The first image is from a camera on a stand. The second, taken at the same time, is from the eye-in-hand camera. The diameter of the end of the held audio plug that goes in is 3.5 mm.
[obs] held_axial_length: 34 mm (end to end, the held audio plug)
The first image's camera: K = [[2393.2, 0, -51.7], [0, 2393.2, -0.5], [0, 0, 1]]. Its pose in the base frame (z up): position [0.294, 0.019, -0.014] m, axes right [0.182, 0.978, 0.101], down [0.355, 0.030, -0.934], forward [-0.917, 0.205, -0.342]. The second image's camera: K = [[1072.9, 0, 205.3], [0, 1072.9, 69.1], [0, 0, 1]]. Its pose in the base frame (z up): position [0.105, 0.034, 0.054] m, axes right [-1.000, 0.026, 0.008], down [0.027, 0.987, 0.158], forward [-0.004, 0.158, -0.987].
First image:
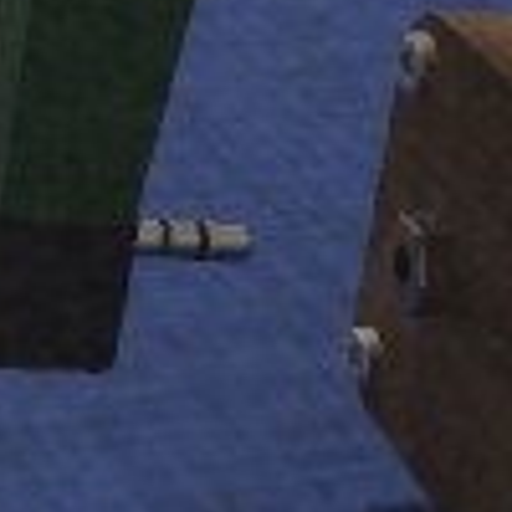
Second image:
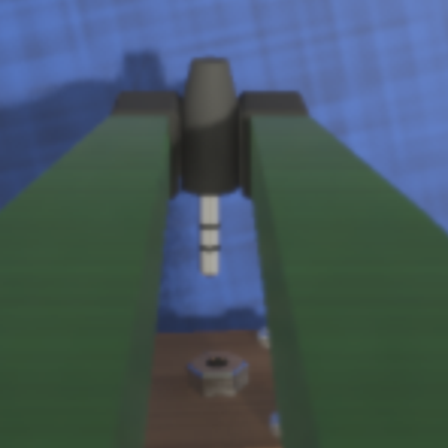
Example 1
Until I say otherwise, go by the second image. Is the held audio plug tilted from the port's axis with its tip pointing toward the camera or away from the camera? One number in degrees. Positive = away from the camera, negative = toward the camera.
2
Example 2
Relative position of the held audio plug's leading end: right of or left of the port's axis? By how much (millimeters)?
Left, 0.6 mm
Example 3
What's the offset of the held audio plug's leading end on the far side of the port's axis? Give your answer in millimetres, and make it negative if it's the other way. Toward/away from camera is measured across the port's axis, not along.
-2.2
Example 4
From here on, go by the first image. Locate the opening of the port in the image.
(401, 263)
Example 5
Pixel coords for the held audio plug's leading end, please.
(246, 244)
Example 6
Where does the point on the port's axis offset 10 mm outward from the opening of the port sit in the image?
(301, 263)
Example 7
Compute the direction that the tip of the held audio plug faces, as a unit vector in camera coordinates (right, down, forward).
[0.98, 0.07, 0.19]
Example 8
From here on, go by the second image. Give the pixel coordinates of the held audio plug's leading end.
(209, 273)
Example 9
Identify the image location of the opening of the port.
(217, 362)
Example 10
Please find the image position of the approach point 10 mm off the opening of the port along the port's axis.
(214, 304)
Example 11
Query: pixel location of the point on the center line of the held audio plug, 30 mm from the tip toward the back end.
(209, 86)
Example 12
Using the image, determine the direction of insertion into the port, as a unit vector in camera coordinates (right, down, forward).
[0.04, 0.99, 0.16]
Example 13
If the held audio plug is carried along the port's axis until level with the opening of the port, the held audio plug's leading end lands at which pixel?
(213, 369)
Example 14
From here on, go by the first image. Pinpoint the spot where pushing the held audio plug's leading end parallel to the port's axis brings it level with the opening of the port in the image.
(407, 245)
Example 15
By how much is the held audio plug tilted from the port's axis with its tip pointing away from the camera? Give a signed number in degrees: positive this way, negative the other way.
-1
